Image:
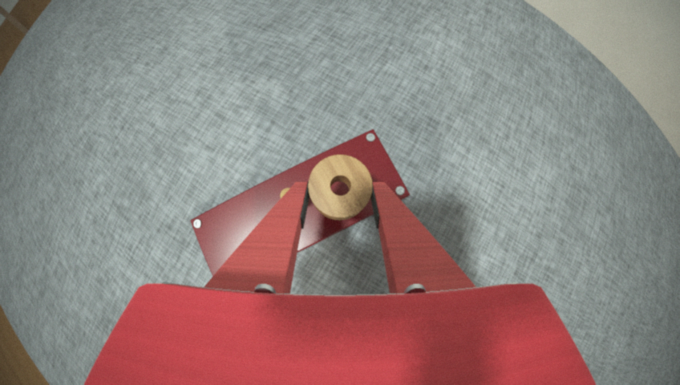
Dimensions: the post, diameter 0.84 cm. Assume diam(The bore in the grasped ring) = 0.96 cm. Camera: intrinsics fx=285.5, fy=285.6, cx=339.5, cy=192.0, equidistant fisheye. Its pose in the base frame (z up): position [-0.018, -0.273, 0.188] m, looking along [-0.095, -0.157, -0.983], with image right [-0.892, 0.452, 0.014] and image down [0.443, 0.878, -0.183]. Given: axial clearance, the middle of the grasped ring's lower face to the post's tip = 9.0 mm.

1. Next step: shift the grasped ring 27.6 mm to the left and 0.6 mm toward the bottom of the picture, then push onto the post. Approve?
Yes. It's already straight, so go ahead.

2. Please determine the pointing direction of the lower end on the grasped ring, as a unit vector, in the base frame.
[0.02, -0.01, -1.00]

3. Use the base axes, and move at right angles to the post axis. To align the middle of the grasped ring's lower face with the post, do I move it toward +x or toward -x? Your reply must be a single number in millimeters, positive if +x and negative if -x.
24.9

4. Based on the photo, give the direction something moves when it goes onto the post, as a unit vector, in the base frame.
[0.00, 0.00, -1.00]

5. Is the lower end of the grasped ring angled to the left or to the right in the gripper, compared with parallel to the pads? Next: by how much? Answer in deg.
Left, 1.9 deg

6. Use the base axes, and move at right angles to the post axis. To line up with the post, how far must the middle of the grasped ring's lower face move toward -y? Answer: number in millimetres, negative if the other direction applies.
12.0

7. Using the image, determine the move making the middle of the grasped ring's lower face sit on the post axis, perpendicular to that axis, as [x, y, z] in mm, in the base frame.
[24.9, -12.0, 0.0]
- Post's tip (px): (287, 195)
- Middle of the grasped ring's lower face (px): (339, 190)
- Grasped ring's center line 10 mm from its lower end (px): (340, 186)
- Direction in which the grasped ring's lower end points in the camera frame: [-0.03, 0.18, 0.98]
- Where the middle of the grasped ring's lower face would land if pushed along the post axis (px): (339, 194)
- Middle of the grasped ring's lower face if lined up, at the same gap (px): (284, 191)
